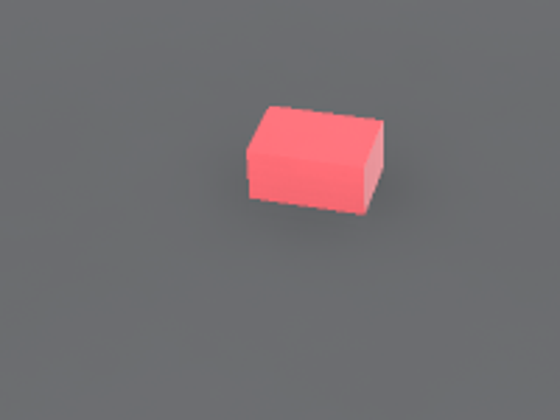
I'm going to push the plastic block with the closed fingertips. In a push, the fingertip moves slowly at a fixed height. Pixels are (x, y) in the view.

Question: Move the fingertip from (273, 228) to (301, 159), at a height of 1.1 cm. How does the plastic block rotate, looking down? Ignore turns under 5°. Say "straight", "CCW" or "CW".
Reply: CW
